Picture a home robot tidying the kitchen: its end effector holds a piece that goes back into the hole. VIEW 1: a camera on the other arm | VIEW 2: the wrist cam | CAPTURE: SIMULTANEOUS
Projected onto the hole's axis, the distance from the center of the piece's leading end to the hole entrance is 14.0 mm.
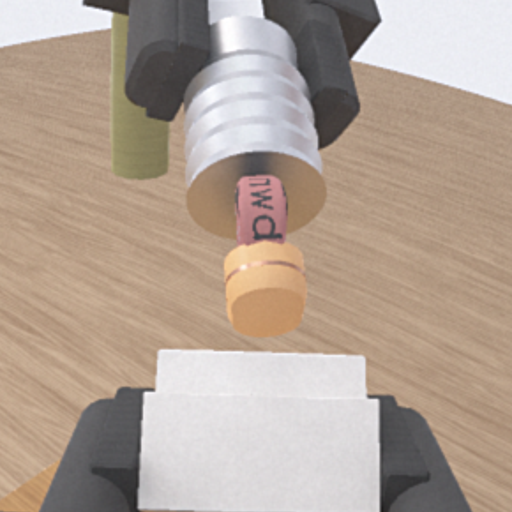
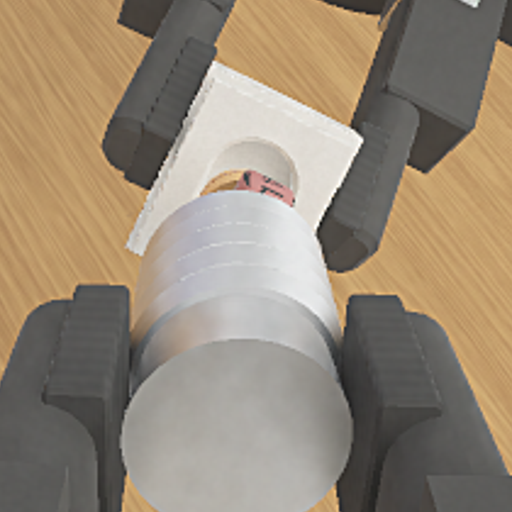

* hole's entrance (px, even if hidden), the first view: (256, 384)
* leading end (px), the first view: (267, 314)
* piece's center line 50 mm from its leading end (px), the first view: (248, 117)
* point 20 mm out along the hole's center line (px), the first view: (258, 279)
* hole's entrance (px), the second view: (242, 200)
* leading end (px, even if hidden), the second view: (229, 220)
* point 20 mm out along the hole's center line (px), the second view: (243, 223)
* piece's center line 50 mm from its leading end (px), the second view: (233, 356)
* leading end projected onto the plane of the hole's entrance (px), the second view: (229, 204)
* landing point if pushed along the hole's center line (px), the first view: (266, 387)
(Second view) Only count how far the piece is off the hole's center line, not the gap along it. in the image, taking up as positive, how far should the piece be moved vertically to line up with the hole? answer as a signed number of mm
+0.9 mm
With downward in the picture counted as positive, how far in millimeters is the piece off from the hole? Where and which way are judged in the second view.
+0.9 mm
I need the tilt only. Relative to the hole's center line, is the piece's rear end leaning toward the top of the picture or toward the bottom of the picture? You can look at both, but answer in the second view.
down
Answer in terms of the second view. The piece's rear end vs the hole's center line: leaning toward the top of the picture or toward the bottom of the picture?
down
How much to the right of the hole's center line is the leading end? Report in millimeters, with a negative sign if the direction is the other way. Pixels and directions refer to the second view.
-2.5
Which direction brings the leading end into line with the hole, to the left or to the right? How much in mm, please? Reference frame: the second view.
right, 2.5 mm
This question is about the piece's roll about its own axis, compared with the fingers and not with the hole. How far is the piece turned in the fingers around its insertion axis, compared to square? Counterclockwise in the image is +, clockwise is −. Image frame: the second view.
-25°
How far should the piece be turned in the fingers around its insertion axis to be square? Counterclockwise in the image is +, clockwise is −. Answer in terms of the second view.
25°
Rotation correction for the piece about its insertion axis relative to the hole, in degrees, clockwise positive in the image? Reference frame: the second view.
-2
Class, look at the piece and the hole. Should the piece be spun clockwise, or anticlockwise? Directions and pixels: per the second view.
anticlockwise
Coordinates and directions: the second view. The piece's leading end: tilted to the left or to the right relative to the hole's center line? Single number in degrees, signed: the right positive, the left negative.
-1
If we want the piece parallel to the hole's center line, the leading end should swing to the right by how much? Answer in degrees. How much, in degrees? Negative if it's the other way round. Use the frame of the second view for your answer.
1
